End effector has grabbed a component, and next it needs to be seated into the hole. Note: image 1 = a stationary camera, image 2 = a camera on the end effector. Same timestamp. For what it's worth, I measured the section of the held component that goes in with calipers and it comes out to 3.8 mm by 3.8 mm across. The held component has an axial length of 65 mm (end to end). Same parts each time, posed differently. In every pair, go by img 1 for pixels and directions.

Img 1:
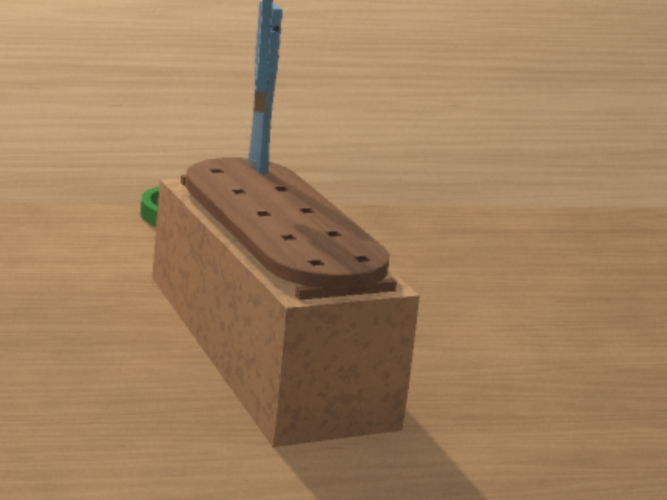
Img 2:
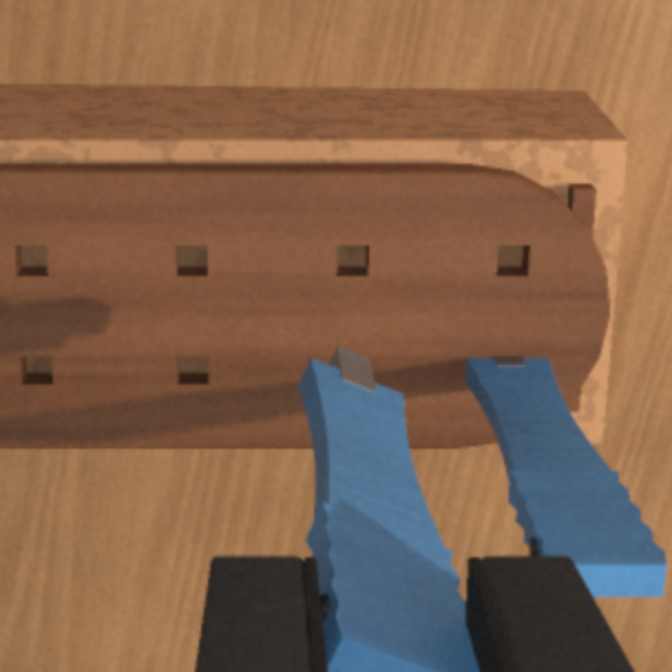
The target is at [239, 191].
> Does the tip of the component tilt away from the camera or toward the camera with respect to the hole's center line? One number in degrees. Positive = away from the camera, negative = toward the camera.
0
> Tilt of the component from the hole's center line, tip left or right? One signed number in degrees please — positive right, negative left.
0
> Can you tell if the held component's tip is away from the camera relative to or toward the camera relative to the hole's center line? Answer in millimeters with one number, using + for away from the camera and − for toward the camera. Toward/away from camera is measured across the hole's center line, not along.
-1.0
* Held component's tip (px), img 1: [259, 110]

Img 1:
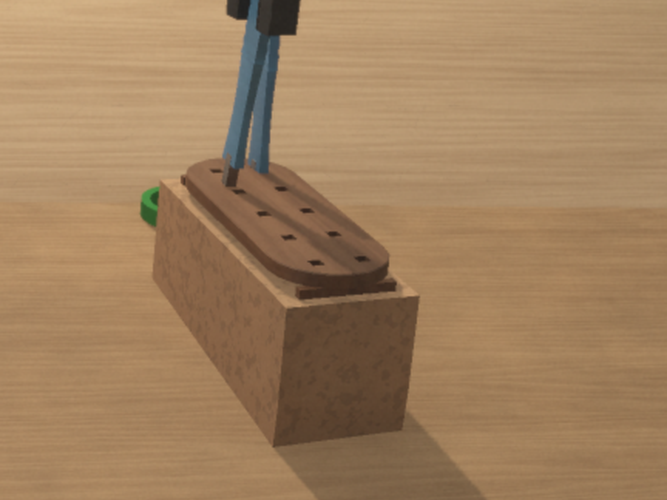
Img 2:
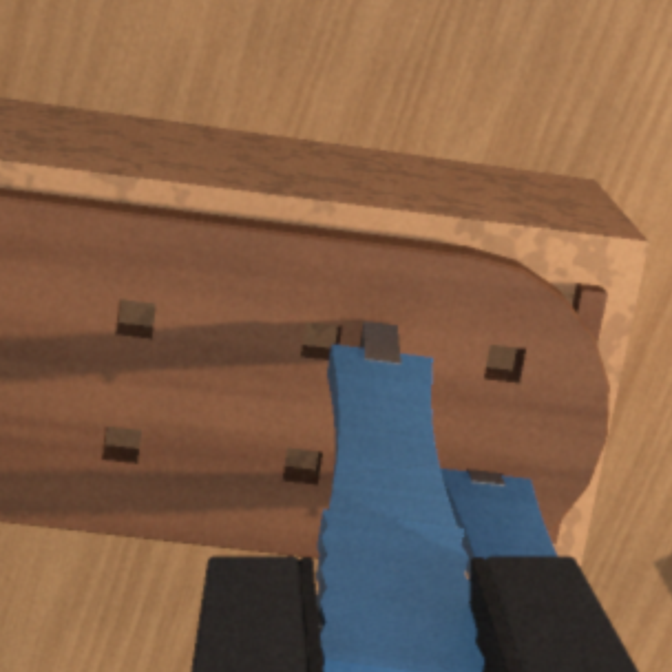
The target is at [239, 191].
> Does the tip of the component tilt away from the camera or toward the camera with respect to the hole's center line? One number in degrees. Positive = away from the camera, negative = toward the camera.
1
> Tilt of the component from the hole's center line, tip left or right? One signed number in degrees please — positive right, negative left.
-6
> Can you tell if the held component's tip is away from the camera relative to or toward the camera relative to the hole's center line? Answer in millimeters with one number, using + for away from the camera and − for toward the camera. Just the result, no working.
5.2
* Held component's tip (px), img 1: [228, 184]

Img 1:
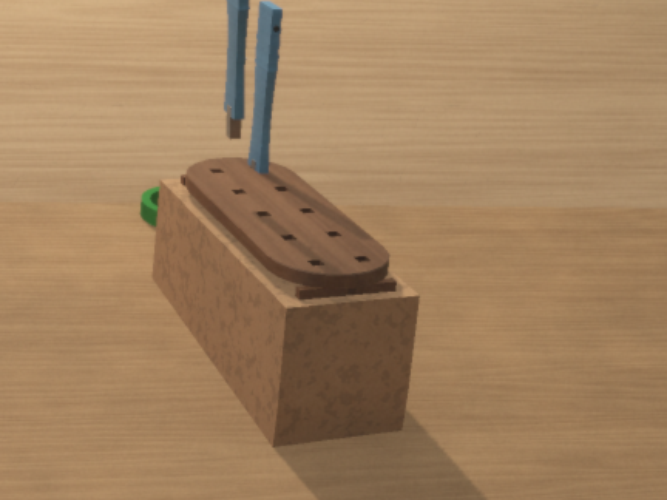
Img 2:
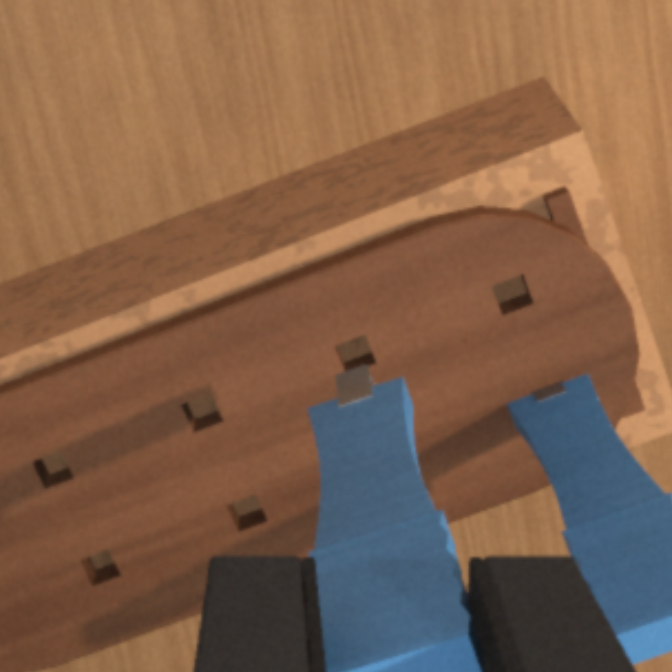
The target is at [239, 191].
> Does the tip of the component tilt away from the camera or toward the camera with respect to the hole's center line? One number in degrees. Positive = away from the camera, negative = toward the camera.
2
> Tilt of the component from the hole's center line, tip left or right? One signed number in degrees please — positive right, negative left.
2
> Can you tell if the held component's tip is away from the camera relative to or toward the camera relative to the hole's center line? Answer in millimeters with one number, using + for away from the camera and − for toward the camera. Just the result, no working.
-1.4
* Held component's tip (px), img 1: [233, 137]
